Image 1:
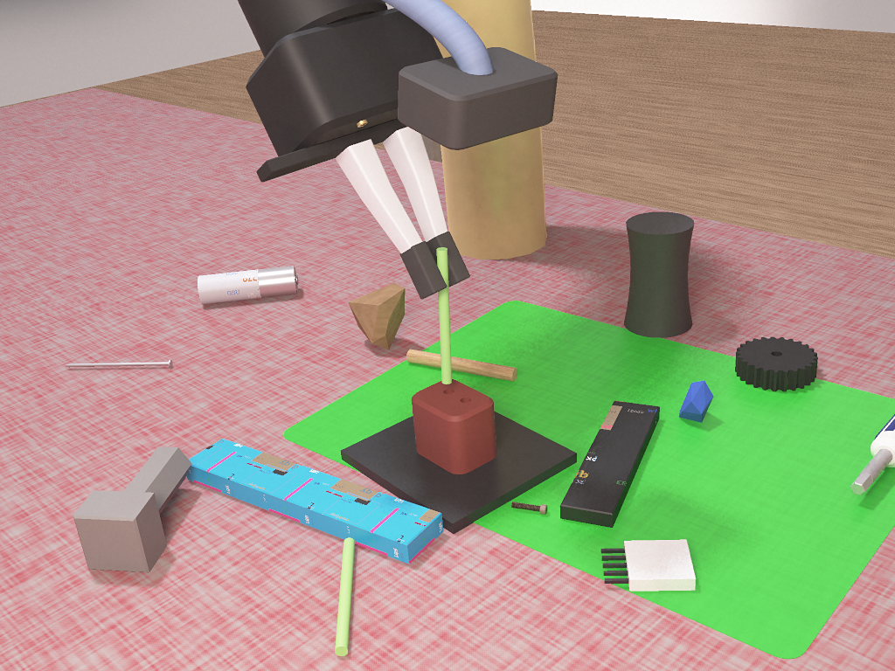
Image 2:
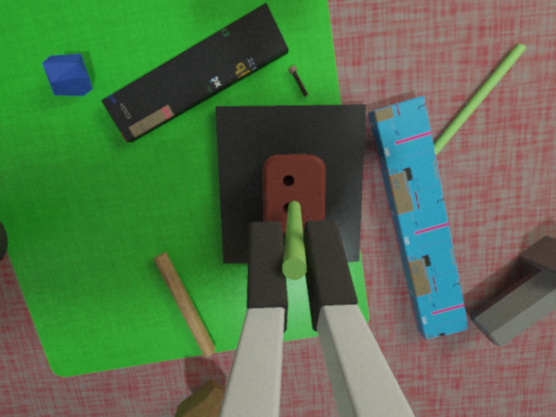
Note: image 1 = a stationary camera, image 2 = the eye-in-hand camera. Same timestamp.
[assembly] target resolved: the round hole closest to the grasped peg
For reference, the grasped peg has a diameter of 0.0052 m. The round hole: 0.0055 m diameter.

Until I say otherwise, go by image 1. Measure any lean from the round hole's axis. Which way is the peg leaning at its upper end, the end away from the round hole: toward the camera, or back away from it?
Back away from it
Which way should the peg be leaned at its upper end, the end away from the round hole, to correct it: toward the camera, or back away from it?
Toward the camera
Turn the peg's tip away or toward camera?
away
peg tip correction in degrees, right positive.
2.5
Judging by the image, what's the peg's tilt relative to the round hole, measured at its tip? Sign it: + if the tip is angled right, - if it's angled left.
-2.5°
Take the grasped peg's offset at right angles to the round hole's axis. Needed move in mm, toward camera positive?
-2.9 mm
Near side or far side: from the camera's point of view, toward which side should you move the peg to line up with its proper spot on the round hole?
Far side
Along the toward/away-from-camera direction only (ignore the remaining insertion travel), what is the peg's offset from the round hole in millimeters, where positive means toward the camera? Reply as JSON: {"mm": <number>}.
{"mm": 2.9}
